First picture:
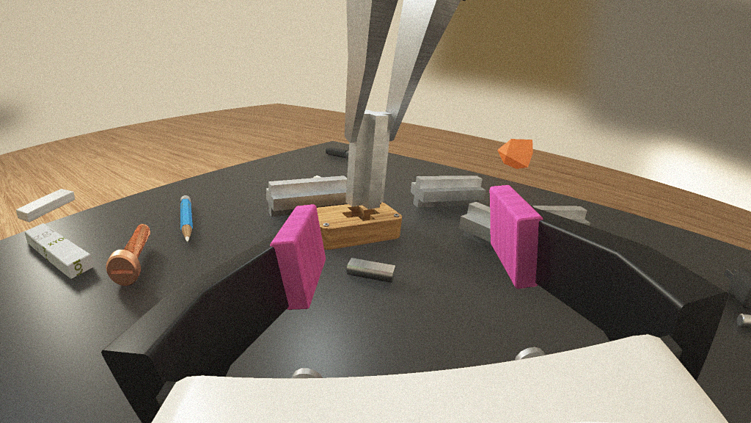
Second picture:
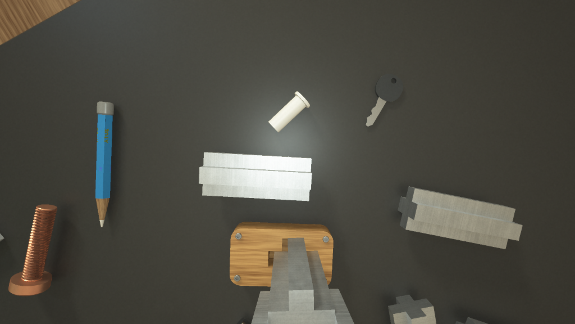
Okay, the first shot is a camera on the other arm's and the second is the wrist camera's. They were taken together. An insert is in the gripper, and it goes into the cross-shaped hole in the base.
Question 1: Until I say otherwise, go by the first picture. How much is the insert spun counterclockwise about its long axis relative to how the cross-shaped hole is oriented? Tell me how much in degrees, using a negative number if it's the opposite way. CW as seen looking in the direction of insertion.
4

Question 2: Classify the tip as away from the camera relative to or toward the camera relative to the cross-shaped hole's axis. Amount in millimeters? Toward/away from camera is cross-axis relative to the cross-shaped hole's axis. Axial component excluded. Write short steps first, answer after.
The first picture: tip at (364, 202), cross-shaped hole at (360, 213)
The second picture: tip at (296, 259), cross-shaped hole at (289, 259)
Let g be the gap along the axis, d the offset away from the first picture's camera, and s the offset to the right in the first picture
s ≈ 2.3 mm
In the first picture it looks 9.0 mm out along the axis: 0.93 g + 0.38 d = 9.0
In the second picture it looks -0.1 mm out along the axis: 0.36 g - 0.79 d + 0.5 s = -0.1
Solving: g = 7.6 mm, d = 5.1 mm
=> 5.1 mm away

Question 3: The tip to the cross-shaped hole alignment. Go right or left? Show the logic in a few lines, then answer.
Tip at (364, 202), cross-shaped hole at (360, 213)
Gap along the axis ≈ 7.7 mm
Pushed straight in, it lands at (363, 211)
Its miss has a component of 2.8 px right
Scale that way ≈ 1.24 px/mm
Offset = 2.8 / 1.24 = 2.3 mm
=> Left

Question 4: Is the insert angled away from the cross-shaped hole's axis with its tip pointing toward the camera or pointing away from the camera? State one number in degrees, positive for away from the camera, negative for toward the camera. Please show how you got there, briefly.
If it were straight, the insert would be seen about 69° from end-on
It's seen about 69° from end-on
Its back end leans 69 - 69 = 0°
=> 0

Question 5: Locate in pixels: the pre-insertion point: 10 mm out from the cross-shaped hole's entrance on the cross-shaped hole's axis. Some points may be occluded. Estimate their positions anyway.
(361, 201)

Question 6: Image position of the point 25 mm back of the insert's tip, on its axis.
(366, 172)

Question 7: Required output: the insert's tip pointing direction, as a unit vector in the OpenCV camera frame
[-0.09, 0.93, 0.37]

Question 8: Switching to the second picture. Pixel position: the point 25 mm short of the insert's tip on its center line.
(297, 275)

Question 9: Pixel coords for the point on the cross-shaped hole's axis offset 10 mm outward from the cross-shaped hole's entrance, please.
(289, 265)

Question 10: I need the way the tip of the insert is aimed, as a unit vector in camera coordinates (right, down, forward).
[-0.02, -0.06, 1.00]

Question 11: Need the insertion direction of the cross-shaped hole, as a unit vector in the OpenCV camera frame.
[-0.02, -0.06, 1.00]

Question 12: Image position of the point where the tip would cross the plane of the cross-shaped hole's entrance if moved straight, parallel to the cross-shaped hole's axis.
(295, 254)
